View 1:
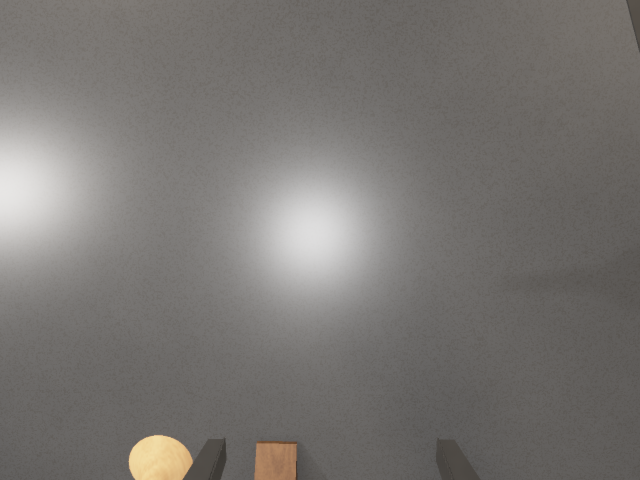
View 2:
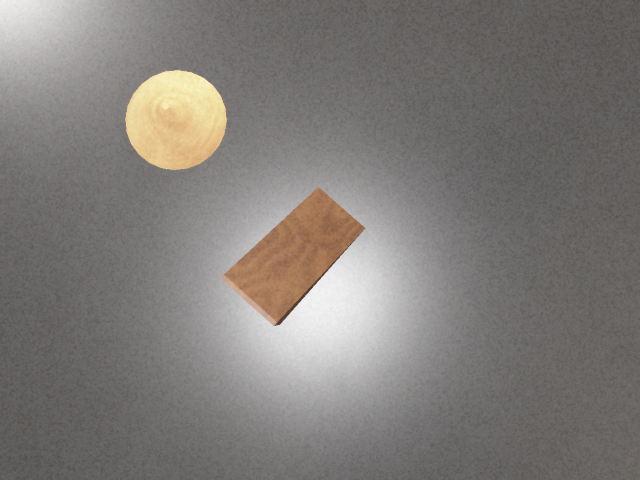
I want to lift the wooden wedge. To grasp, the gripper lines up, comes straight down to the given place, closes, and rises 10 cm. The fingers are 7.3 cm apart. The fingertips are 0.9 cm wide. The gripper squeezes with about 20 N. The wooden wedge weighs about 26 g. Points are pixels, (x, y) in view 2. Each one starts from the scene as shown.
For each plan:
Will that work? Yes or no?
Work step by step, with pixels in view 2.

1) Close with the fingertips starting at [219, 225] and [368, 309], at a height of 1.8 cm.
Way in: clear.
The fingers overlap it by 2.0 cm from their tips.
Width at the pads: 2.9 cm
Once gripped, the pads press on it about 10° from head-on.
Weight: about 26 g
Center of mass: [285, 267], 0.2 cm horizontally from the middle of where it's gripped
The pads can hold that.
Answer: Yes

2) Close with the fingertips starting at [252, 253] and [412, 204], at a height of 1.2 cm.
Way in: a finger hits the wooden wedge at [238, 261].
Answer: No

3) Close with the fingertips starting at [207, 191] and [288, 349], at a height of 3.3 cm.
Way in: clear.
The fingers overlap it by 1.6 cm from their tips.
Width at the pads: 2.9 cm
Once gripped, the pads press on it about 5° from head-on.
Weight: about 26 g
Center of mass: [285, 267], 1.6 cm horizontally from the middle of where it's gripped
The pads can hold that.
Answer: Yes

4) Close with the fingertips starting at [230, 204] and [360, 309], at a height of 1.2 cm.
Way in: clear.
The fingers overlap it by 2.1 cm from their tips.
Width at the pads: 2.7 cm
Once gripped, the pads press on it head-on.
Weight: about 26 g
Center of mass: [285, 267], 0.7 cm horizontally from the middle of where it's gripped
The pads can hold that.
Answer: Yes

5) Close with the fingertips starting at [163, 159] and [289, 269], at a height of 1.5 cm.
Way in: a finger hits the wooden wedge at [281, 274].
Answer: No

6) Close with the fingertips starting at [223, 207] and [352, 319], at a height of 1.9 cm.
Way in: clear.
The fingers overlap it by 1.7 cm from their tips.
Width at the pads: 2.7 cm
Once gripped, the pads press on it head-on.
Weight: about 26 g
Center of mass: [285, 267], 0.2 cm horizontally from the middle of where it's gripped
The pads can hold that.
Answer: Yes

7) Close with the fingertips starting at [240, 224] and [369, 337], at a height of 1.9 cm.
Way in: clear.
The fingers overlap it by 1.8 cm from their tips.
Width at the pads: 2.7 cm
Once gripped, the pads press on it head-on.
Weight: about 26 g
Center of mass: [285, 267], 0.1 cm horizontally from the middle of where it's gripped
The pads can hold that.
Answer: Yes

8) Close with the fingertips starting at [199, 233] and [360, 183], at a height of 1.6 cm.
Way in: clear.
The fingers overlap it by 0.3 cm from their tips.
They meet a corner or a slope.
That's too steep for friction to hold.
Answer: No
